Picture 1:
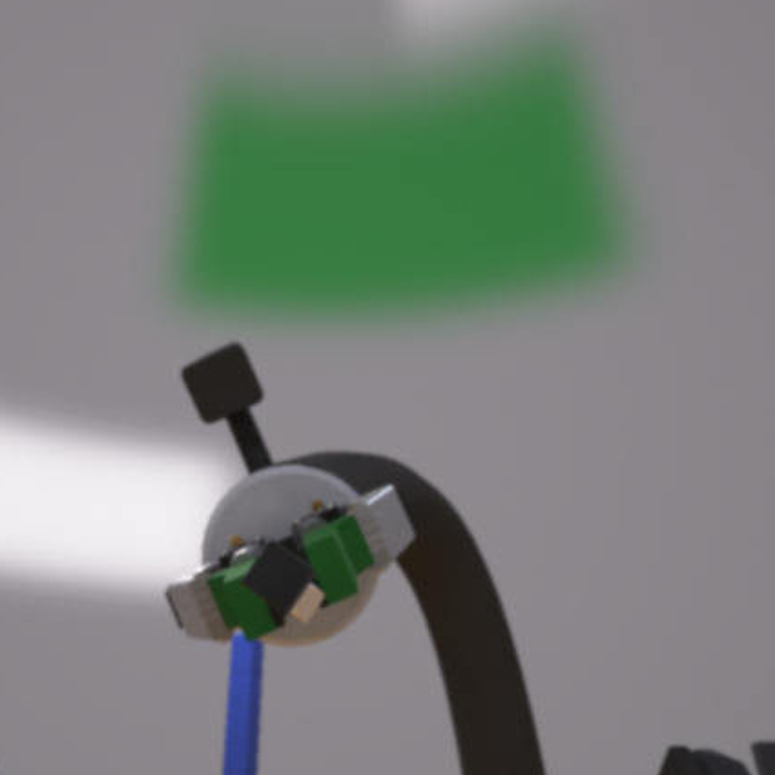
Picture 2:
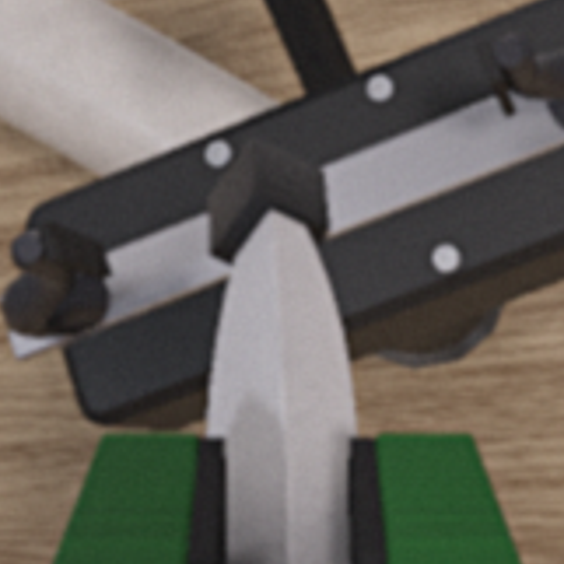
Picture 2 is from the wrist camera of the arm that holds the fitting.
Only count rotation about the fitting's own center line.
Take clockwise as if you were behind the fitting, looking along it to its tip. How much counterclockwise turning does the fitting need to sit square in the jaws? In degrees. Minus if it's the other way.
31.6
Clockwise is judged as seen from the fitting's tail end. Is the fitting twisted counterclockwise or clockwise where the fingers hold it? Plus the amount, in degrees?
31.6 deg clockwise
